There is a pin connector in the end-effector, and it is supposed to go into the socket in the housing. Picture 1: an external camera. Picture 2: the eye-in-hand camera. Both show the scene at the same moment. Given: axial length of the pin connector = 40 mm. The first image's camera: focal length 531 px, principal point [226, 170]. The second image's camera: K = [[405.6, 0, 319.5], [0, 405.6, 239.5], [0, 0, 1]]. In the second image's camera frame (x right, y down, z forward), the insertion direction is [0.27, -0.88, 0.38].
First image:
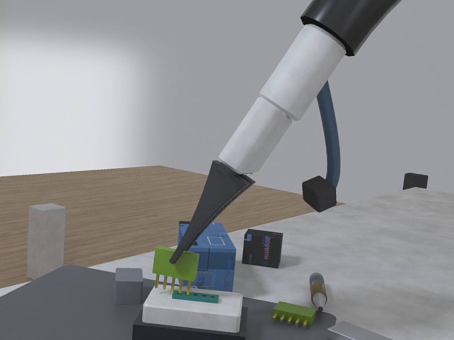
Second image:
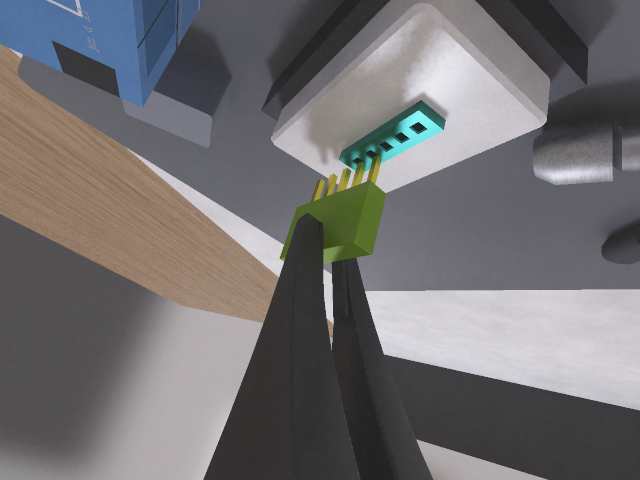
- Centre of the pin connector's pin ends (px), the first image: [172, 291]
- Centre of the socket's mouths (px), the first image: [195, 294]
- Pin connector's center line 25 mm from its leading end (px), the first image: [175, 265]
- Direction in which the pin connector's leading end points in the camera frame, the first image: [-0.14, 0.98, 0.12]
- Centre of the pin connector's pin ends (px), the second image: [347, 170]
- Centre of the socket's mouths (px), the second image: [385, 146]
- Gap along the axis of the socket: 1 mm
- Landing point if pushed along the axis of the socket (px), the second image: [348, 168]
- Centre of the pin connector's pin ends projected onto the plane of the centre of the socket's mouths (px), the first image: [172, 292]
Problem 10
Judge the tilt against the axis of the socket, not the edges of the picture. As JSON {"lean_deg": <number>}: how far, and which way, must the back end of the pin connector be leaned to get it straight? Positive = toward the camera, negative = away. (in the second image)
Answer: {"lean_deg": -3}
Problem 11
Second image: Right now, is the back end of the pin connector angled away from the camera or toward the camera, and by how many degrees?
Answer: Toward the camera, 3 degrees
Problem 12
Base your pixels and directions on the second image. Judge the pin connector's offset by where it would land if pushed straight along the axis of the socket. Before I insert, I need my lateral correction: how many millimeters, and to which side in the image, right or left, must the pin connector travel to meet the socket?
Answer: 11 mm, right
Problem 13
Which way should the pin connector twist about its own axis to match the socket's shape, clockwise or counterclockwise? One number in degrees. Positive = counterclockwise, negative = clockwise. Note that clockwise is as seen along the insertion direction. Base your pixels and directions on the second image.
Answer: 9
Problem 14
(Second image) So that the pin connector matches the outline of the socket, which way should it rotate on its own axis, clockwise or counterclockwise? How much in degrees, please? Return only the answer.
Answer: Counterclockwise, 9°
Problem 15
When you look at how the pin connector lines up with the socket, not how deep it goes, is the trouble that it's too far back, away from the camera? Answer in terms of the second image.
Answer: Yes
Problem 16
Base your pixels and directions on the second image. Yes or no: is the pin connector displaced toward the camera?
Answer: No
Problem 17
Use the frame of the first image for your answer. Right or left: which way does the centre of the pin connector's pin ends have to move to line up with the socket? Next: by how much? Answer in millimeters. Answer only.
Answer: Right, 23 mm
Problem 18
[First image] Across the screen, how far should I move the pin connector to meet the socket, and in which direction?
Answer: 23 mm to the right
